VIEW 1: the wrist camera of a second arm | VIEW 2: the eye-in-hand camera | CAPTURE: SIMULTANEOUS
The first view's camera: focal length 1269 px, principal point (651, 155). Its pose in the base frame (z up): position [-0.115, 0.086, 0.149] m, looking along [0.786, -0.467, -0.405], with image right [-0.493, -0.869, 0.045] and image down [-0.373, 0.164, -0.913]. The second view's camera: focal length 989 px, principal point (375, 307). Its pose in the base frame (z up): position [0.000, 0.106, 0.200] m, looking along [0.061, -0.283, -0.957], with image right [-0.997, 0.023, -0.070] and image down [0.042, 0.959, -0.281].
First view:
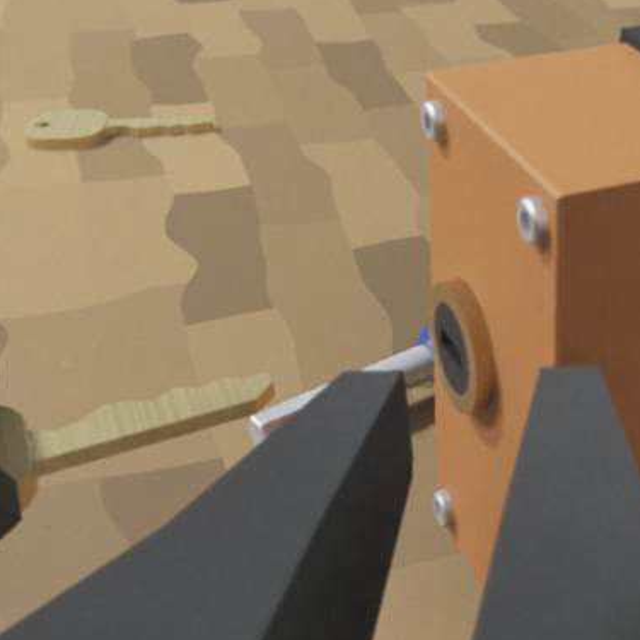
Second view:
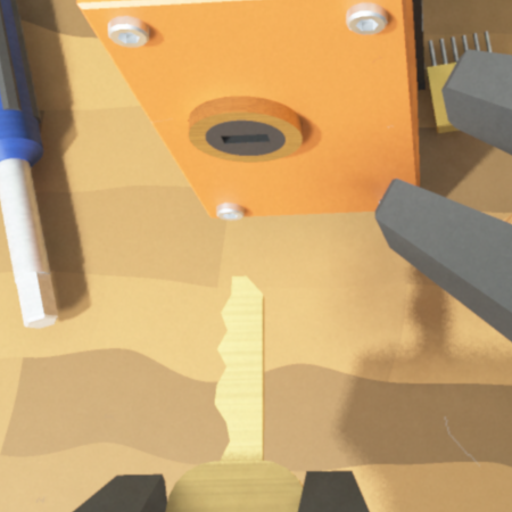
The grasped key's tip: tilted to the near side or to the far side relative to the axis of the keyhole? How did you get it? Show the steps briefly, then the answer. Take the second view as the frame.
If it were straight, the grasped key would be seen about 72° from end-on
It's seen about 74° from end-on
Its rear end leans 74 - 72 = 2° to the far side, so its tip points to the near side
Final answer: Near side
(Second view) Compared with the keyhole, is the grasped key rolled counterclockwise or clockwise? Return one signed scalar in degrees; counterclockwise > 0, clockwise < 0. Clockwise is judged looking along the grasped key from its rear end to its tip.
-3
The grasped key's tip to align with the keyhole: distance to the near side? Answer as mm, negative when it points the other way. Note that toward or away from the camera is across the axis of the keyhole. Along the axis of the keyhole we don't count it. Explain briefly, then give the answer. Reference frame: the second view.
The second view: tip at (240, 278), keyhole at (245, 138)
The first view: tip at (271, 384), keyhole at (451, 348)
Let g be the gap along the axis, d the offset away from the second view's camera, and s the offset to the right in the second view
s ≈ -0.3 mm
In the second view it looks 22.0 mm out along the axis: 0.9 g + 0.44 d = 22.0
In the first view it looks -1.1 mm across the axis (down is positive): 0.69 d + 0.72 s = -1.1
Solving: g = 25.1 mm, d = -1.3 mm
Final answer: -1.3
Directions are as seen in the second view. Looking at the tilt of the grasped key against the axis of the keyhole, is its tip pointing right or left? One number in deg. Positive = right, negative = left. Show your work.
Tip at (240, 278)
30 mm back along its center line: (238, 468)
If it were straight, that would be at (235, 467)
The difference has a component of 2.8 px right
At about 6.66 px/mm, that's 2.8 / 6.66 = 0.4 mm
Its rear end leans asin(0.4 / 30) = 1° that way, so its tip points left
Final answer: -1
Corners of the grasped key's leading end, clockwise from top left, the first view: (268, 372), (273, 381), (275, 396), (270, 386)
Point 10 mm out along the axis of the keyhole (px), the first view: (382, 365)
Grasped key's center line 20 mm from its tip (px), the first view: (111, 429)
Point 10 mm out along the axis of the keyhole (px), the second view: (244, 193)
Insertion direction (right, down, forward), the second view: [-0.02, -0.96, 0.28]
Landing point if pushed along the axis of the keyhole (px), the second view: (243, 135)
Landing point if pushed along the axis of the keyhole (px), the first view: (450, 340)
